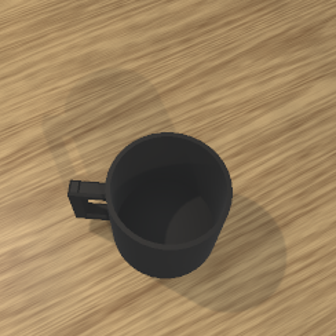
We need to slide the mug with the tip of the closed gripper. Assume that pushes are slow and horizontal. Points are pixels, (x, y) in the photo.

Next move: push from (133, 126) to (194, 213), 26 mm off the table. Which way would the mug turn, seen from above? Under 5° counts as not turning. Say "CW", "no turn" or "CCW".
CW

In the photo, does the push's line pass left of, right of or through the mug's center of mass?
Right of it

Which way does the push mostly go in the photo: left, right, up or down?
down
